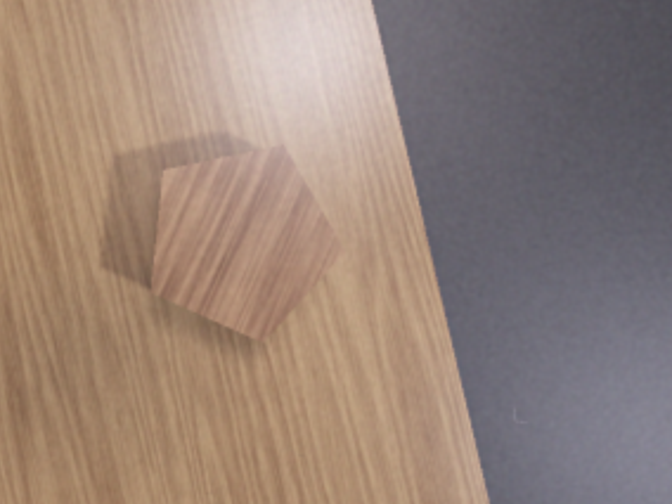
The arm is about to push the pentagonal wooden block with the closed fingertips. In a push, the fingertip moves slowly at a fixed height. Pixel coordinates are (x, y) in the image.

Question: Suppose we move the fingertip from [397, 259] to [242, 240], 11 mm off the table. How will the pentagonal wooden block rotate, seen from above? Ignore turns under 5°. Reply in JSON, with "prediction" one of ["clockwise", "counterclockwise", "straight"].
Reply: {"prediction": "straight"}

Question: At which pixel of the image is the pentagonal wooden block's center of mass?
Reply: [240, 241]

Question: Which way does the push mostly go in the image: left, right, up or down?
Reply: left
